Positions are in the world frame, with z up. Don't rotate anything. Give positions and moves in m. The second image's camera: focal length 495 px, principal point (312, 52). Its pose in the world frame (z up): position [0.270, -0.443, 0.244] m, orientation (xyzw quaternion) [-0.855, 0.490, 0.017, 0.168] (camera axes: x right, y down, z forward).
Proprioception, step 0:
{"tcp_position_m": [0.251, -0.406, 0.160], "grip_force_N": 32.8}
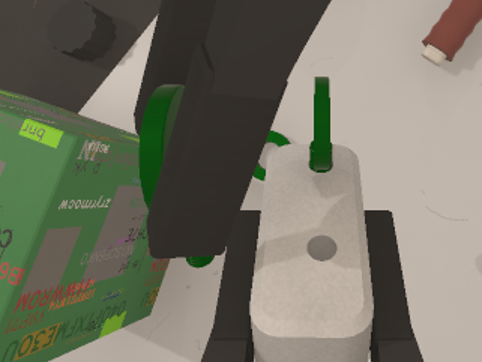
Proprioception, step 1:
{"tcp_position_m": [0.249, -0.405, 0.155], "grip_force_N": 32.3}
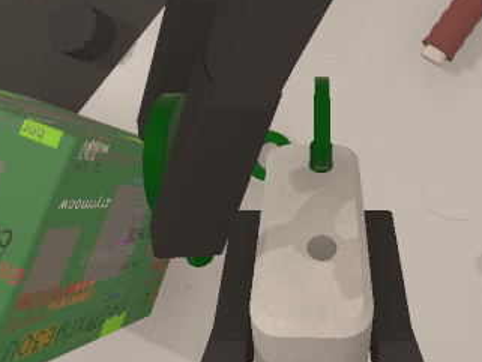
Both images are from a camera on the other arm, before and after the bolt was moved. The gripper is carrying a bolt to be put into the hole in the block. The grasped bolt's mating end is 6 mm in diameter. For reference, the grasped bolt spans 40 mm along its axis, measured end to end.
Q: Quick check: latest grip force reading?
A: 32.3 N

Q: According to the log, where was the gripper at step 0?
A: [0.251, -0.406, 0.160]

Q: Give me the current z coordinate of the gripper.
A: 0.155 m
